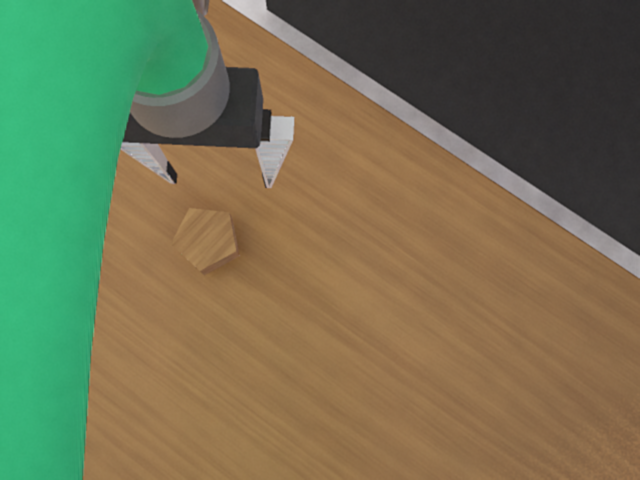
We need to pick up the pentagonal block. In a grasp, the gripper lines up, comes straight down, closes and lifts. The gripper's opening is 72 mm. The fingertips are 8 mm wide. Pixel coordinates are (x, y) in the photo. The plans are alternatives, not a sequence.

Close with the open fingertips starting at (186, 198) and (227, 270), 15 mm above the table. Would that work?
Yes.

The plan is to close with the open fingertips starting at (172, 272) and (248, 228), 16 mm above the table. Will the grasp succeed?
Yes

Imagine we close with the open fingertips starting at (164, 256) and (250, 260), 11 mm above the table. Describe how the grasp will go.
A finger catches its edge, and pushes it aside.

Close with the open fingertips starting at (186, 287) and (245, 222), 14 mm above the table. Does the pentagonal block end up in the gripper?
Yes.

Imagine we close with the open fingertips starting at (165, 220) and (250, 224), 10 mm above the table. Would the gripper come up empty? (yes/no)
no

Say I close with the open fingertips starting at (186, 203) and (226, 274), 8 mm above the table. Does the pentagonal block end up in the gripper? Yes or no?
Yes
